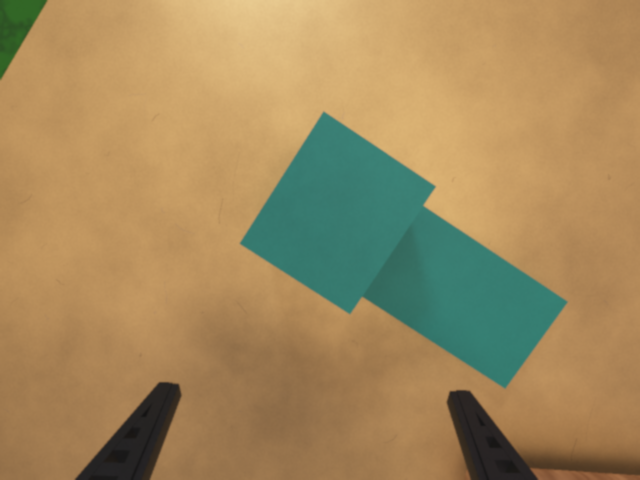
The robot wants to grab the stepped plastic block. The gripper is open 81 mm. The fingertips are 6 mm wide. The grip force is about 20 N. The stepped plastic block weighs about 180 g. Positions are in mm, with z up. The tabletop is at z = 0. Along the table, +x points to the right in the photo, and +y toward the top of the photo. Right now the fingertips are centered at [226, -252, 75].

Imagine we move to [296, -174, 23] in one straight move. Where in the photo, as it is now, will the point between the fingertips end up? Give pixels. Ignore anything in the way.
[482, 154]

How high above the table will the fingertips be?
23 mm

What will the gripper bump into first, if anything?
The stepped plastic block

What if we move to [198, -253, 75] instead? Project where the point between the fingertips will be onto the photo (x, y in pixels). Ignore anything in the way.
[222, 396]

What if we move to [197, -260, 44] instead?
[238, 372]

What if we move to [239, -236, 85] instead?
[361, 353]
